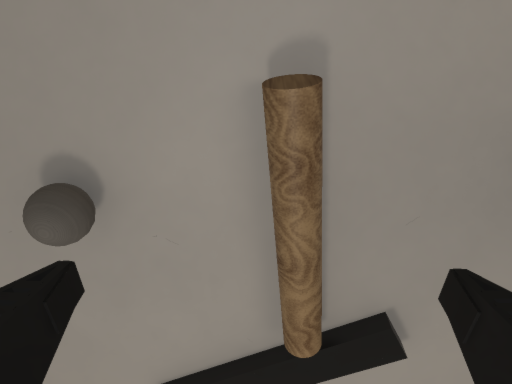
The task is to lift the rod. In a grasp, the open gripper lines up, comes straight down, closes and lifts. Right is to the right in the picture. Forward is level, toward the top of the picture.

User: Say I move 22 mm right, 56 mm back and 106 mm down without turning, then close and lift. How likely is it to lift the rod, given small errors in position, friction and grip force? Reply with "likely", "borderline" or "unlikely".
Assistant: borderline
